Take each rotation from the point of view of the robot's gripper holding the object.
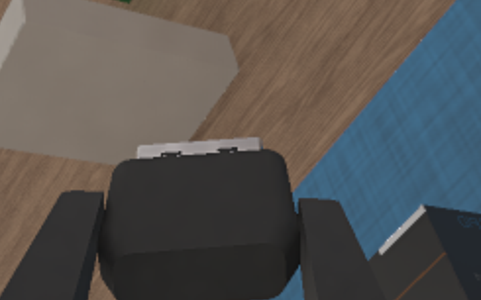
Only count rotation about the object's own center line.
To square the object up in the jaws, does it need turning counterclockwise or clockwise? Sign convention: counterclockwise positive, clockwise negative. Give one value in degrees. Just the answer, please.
-6.3

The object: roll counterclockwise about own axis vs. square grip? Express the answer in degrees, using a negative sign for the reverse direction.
6.3
